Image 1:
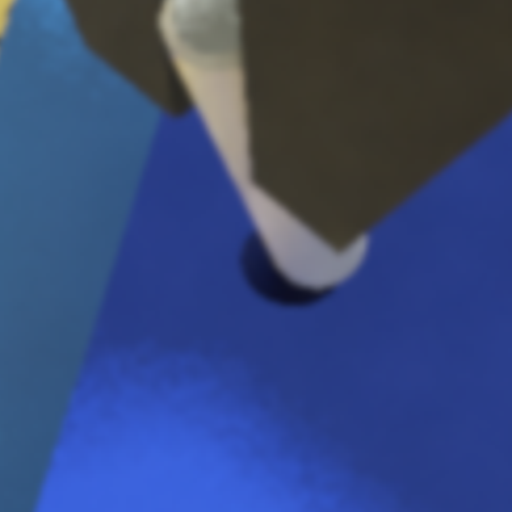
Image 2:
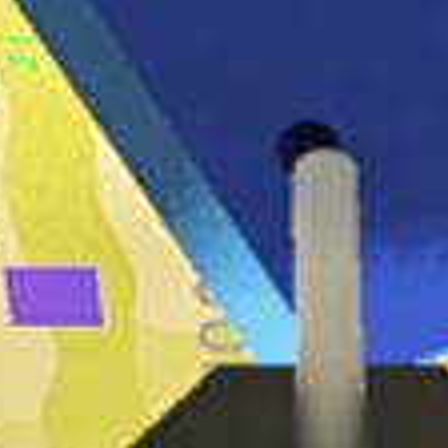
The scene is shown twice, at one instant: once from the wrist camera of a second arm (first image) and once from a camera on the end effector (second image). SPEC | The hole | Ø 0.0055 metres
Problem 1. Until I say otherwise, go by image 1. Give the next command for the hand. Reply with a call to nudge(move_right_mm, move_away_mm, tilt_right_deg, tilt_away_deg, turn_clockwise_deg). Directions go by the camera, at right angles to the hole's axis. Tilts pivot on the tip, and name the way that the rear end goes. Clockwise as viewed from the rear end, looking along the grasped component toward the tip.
nudge(-1.3, 0.6, 10, 19, 0)
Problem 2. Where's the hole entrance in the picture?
(291, 262)
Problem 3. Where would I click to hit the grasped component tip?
(320, 243)
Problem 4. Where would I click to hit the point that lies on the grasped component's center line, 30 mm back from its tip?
(238, 63)
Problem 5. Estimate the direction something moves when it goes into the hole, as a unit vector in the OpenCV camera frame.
[-0.05, 0.45, 0.89]
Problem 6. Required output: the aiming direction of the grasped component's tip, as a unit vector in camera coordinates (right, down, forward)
[0.20, 0.18, 0.96]
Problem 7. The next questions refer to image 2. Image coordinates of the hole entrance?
(308, 150)
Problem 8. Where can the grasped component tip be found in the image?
(325, 166)
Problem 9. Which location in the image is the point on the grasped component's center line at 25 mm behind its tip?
(329, 427)
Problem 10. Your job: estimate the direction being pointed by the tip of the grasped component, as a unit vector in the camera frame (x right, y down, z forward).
[-0.02, -0.84, 0.55]
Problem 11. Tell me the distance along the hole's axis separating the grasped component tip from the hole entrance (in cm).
0.33 cm
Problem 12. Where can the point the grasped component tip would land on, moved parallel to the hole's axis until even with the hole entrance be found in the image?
(325, 148)
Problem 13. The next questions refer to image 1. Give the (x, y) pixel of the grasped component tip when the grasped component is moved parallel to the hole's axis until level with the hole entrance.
(312, 277)
